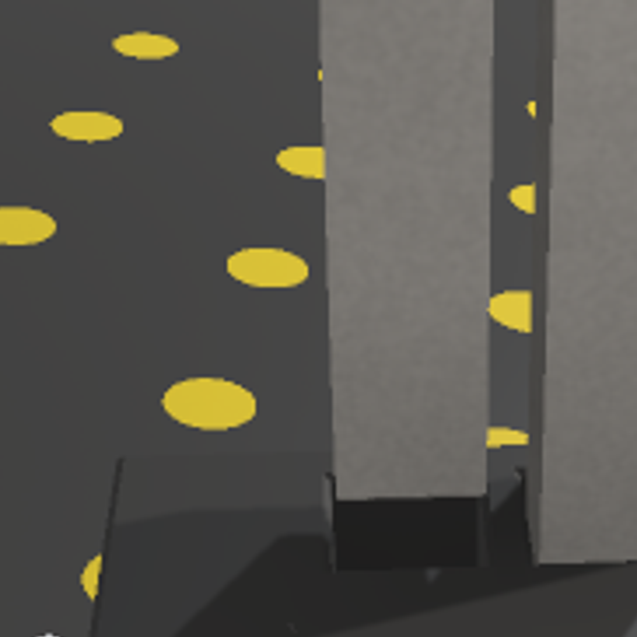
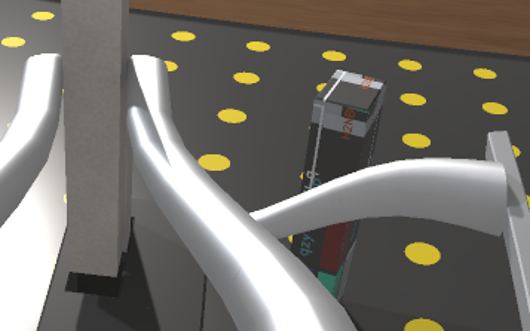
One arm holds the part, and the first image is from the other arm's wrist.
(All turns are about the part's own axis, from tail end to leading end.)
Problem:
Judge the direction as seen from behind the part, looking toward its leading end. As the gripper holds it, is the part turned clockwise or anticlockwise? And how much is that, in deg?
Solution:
8° clockwise
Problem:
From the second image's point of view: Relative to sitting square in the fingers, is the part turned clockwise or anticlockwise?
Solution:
Clockwise
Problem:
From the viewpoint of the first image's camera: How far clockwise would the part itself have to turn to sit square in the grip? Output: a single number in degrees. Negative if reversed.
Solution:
-8
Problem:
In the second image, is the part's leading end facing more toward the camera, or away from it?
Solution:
Away
